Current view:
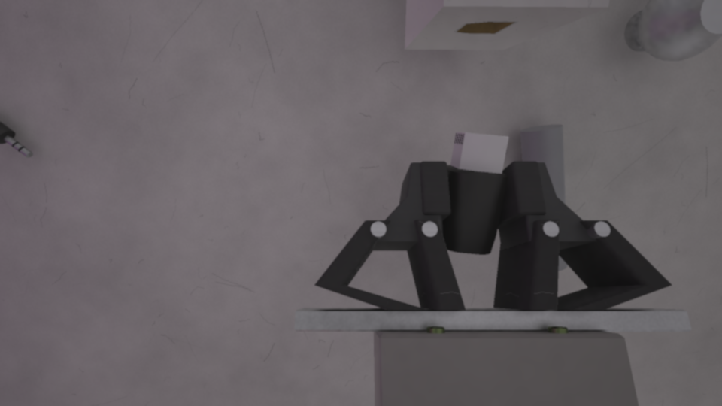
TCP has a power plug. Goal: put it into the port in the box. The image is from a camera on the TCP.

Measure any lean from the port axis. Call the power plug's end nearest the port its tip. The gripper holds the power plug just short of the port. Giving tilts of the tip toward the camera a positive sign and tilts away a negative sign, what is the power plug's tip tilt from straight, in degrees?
-3.7°
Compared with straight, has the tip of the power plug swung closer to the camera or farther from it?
farther
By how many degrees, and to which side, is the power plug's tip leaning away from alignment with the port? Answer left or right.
4.6 degrees, right
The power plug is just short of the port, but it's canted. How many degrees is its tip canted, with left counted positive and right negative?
-4.6°
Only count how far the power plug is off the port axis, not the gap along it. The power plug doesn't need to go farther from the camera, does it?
Yes, it does.
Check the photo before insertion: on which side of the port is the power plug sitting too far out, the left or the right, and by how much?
The right, 2.0 mm
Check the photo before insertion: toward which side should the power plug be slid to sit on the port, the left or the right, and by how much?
The left, 2.0 mm
